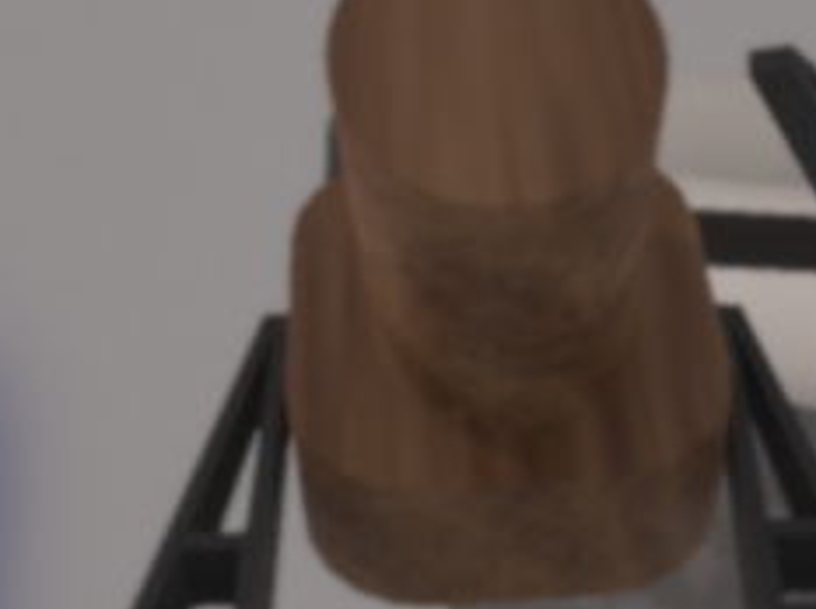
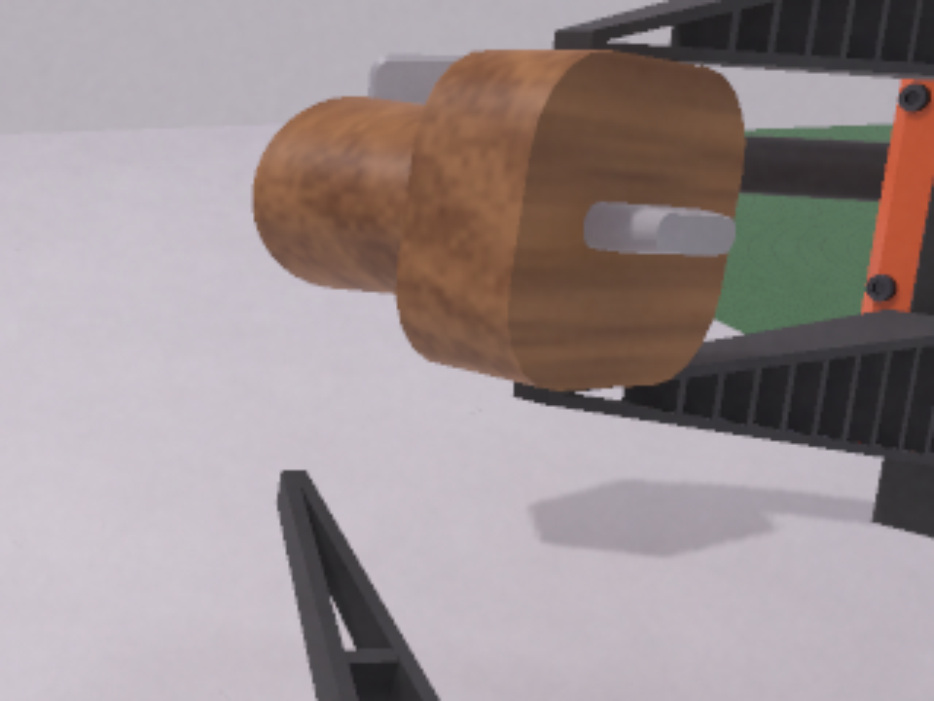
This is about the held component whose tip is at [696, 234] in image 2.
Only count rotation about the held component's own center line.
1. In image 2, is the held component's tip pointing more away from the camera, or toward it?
Toward

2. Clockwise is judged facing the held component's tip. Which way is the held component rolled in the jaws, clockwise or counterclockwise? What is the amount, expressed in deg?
3 degrees clockwise

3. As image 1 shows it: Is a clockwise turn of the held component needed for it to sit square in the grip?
Yes
